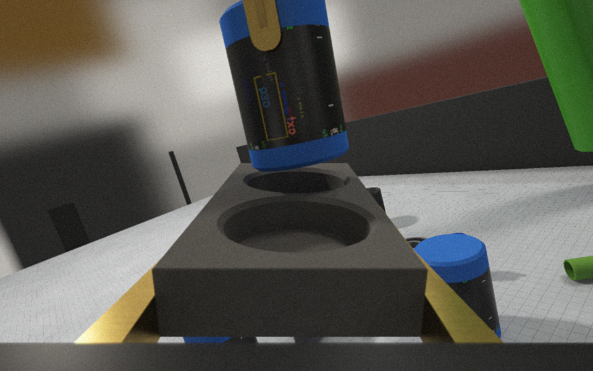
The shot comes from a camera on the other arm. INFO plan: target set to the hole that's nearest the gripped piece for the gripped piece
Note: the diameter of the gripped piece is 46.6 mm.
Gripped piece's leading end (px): (301, 159)
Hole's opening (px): (296, 178)
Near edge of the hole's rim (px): (296, 191)
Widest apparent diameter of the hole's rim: 99 px
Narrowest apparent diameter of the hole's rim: 24 px
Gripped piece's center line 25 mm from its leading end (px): (290, 107)
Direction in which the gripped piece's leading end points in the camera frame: [0.19, 0.96, 0.22]
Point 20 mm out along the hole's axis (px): (296, 138)
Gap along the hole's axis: 10.4 mm
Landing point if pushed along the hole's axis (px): (301, 180)
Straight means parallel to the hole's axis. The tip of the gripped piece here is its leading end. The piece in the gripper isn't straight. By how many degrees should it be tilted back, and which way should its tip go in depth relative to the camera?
2°, tip away from the camera
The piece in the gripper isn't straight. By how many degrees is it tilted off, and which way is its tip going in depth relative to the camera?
2°, tip toward the camera
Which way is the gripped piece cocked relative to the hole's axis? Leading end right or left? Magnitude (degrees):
11° right
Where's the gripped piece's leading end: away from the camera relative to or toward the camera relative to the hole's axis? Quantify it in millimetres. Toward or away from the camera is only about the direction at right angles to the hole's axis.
5.4 mm toward
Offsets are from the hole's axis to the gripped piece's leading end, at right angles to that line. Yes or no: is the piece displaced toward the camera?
Yes
